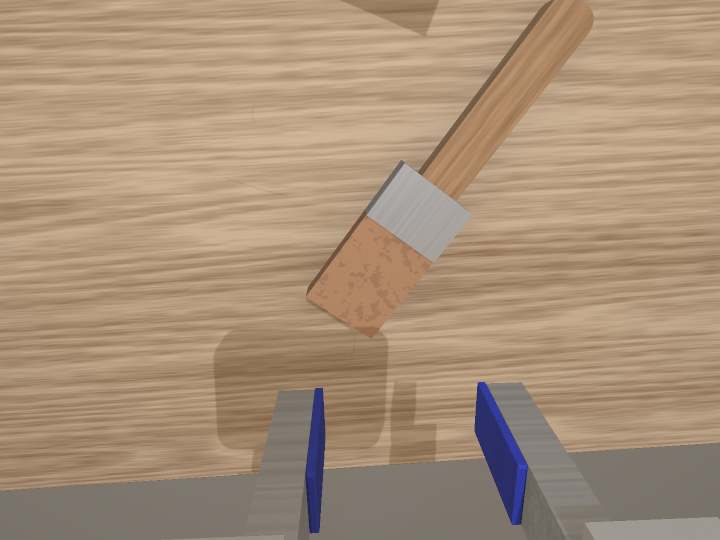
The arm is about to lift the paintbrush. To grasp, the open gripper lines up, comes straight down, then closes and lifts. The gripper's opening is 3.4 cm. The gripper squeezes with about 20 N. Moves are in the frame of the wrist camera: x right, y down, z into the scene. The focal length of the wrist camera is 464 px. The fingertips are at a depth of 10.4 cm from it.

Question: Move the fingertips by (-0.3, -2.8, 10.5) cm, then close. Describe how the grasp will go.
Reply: A finger hits the paintbrush on the way in.

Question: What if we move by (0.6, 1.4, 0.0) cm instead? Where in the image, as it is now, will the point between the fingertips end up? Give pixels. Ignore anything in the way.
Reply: (427, 473)

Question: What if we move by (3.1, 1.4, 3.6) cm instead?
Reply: (492, 419)

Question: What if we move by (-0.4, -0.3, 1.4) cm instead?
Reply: (380, 380)

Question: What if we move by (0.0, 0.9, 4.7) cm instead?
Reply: (387, 394)
